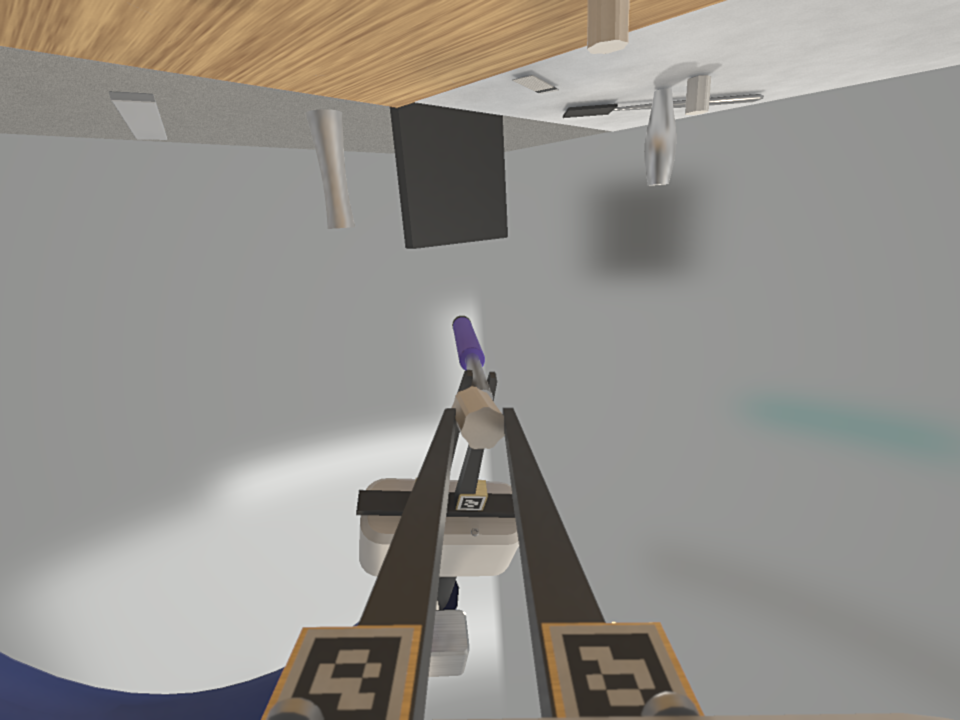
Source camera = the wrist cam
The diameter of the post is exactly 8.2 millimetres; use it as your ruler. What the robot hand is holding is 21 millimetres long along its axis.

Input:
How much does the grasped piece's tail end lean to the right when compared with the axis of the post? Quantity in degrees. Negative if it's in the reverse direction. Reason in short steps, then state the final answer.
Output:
Leading end at (471, 405)
20 mm back along its center line: (483, 427)
If it were straight, that would be at (475, 427)
The difference has a component of 7.4 px to the right
At about 3.07 px/mm, that's 7.4 / 3.07 = 2.4 mm
Its tail end leans asin(2.4 / 20) = 7° that way, so its leading end points to the left
Final answer: 7
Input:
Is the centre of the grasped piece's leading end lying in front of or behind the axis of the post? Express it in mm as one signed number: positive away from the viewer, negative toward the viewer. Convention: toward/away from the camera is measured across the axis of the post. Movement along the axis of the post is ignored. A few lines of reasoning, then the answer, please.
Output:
Leading end at (471, 405), post at (483, 398)
Gap along the axis ≈ 27.3 mm
Pushed straight on, it lands at (466, 383)
Its miss has a component of 19.4 px toward the viewer
Scale that way ≈ 2.2 px/mm
Offset = 19.4 / 2.2 = 8.8 mm
Final answer: -8.8
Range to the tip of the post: 19.6 cm
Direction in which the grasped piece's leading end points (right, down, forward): [-0.22, -0.25, 0.94]
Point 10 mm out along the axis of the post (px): (485, 407)
